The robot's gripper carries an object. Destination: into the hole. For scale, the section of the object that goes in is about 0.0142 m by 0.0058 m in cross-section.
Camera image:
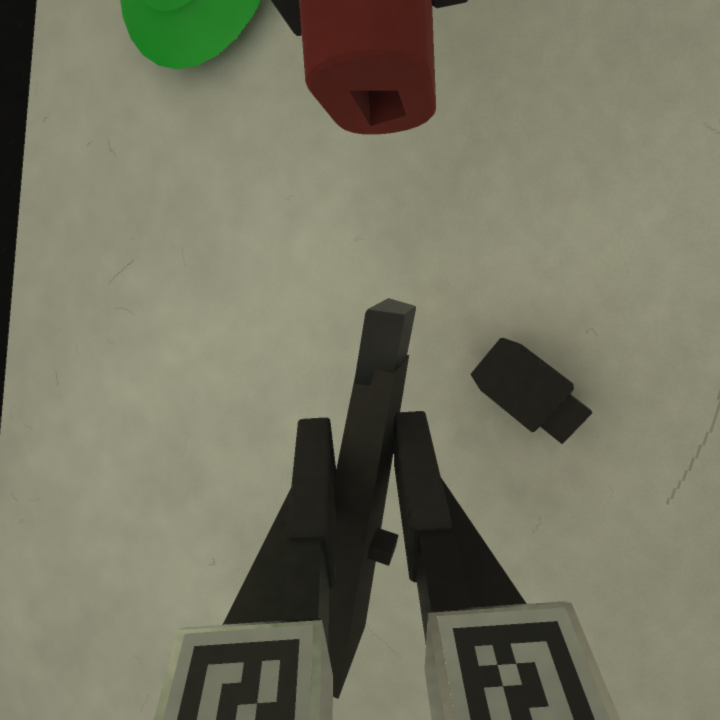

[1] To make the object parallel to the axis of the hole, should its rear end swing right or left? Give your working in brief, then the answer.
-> Tip at (394, 306)
50 mm back along its center line: (350, 550)
If it were straight, that would be at (409, 581)
The difference has a component of 59.3 px left
At about 5.22 px/mm, that's 59.3 / 5.22 = 11.4 mm
Its rear end leans asin(11.4 / 50) = 13° that way, so its tip points right
Answer: right
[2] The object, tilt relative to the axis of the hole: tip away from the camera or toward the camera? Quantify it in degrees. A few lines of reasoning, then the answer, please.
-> If it were straight, the object would be seen about 92° from end-on
It's seen about 101° from end-on
Its rear end leans 101 - 92 = 9° away from the camera, so its tip points toward the camera
Answer: toward, 9 degrees
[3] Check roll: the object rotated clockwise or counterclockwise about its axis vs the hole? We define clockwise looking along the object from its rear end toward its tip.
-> counterclockwise
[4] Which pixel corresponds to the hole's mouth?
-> (381, 107)
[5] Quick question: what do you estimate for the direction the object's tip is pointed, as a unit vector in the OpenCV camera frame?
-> [0.15, -0.94, -0.31]
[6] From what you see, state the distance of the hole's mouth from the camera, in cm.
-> 8.3 cm
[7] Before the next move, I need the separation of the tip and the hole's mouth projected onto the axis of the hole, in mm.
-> 31.3 mm
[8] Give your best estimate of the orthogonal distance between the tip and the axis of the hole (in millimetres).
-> 0.3 mm
